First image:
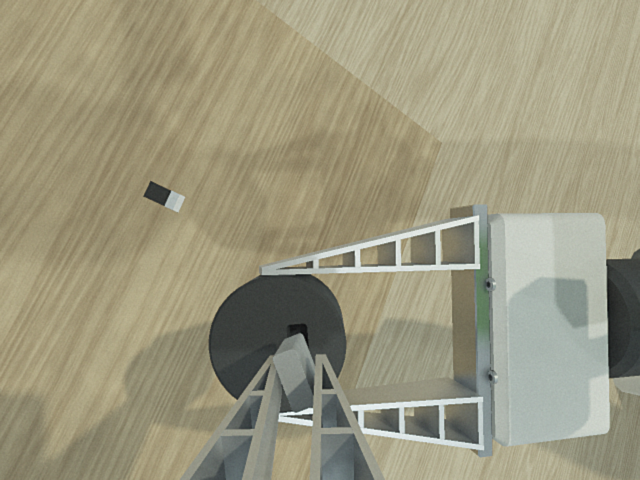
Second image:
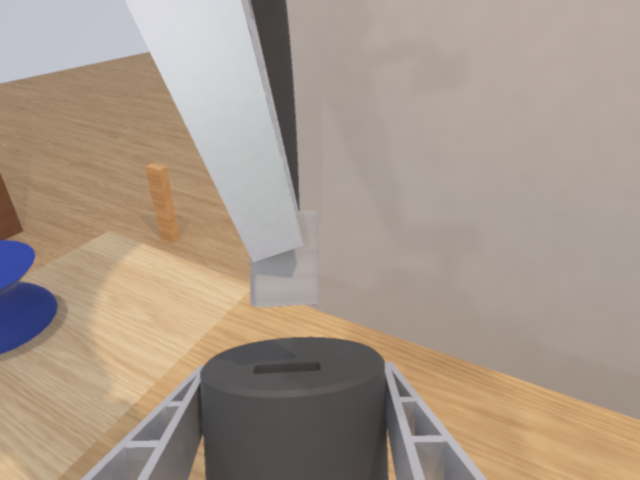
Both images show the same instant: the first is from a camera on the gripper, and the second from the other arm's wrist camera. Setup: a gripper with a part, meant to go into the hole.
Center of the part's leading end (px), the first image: (301, 360)
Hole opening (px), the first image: (298, 347)
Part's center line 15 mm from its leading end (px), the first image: (296, 373)
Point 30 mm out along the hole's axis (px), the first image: (291, 375)
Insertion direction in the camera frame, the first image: [0.02, -0.01, 1.00]
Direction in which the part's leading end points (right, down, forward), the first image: [0.05, 0.02, 1.00]
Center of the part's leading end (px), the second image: (284, 303)
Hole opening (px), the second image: (287, 367)
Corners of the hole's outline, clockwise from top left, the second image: (255, 365), (319, 361), (321, 370), (252, 374)
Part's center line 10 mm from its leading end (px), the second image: (284, 261)
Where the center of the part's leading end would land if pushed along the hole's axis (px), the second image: (287, 370)
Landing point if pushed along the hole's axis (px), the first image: (304, 347)
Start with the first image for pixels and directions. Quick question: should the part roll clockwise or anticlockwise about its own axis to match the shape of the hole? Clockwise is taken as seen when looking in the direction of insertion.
Clockwise
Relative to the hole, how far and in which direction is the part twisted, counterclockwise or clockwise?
It's twisted 17° counterclockwise.
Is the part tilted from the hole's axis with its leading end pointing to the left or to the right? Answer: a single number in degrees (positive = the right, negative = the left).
1
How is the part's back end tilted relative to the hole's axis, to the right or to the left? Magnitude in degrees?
1 degree left
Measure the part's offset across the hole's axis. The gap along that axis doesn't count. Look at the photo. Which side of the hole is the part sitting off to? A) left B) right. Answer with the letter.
B
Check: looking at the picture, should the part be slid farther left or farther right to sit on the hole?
Farther left
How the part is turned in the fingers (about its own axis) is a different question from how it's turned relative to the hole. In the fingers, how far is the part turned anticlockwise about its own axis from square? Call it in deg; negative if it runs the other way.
20
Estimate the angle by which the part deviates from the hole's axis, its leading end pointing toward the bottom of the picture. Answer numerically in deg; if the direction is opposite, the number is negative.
2
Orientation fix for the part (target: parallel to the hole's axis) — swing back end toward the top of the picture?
No
